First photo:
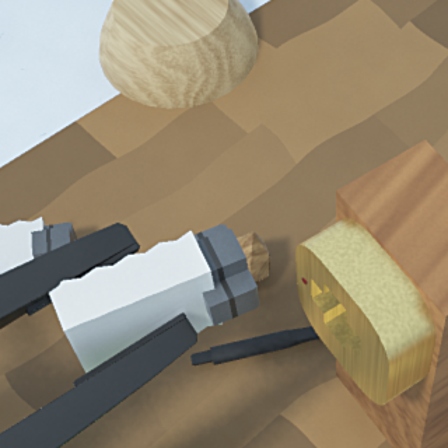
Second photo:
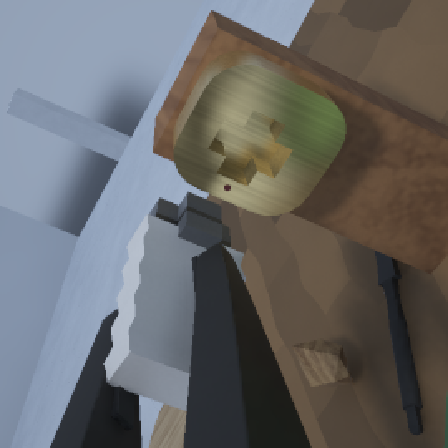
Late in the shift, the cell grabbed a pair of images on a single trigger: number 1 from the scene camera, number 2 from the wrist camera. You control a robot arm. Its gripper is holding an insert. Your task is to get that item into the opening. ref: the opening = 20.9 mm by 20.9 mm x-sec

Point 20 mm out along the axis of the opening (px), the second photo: (262, 187)
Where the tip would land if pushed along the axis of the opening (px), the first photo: (286, 239)
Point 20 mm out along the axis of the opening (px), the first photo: (267, 360)

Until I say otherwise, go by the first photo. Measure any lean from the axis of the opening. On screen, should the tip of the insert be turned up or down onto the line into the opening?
up

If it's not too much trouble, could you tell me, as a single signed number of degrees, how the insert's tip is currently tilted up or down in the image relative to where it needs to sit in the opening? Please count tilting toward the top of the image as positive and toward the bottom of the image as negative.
-8°

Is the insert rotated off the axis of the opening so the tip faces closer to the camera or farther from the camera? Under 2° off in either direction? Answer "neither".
Closer
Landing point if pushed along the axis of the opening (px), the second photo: (185, 197)
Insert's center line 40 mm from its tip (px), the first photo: (86, 328)
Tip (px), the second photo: (186, 223)
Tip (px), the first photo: (242, 264)
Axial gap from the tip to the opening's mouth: 12.7 mm

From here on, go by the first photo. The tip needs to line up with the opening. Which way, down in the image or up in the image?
Down

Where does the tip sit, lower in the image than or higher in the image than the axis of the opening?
Higher
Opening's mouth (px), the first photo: (335, 318)

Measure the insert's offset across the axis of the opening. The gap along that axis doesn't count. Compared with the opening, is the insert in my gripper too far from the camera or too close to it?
It's too far from the camera.

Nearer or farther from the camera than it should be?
farther
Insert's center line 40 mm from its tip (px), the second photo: (177, 367)
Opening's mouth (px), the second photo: (250, 149)
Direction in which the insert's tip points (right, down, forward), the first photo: [0.89, -0.38, 0.24]

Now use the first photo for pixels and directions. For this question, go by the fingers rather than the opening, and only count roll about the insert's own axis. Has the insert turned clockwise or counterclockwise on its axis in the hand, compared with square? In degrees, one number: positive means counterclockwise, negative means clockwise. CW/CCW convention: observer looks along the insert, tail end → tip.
+26
